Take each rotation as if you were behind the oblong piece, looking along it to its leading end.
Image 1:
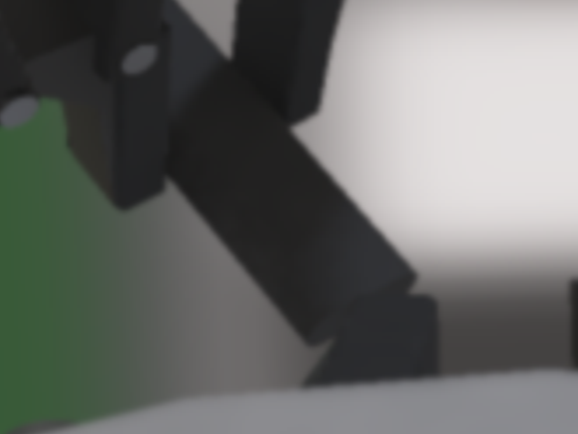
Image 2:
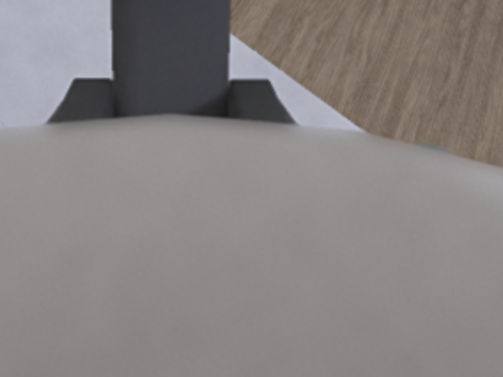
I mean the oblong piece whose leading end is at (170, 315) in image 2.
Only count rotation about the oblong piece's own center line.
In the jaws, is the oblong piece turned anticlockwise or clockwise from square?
Anticlockwise
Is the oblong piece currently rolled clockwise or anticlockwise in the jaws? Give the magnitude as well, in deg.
10.8° anticlockwise
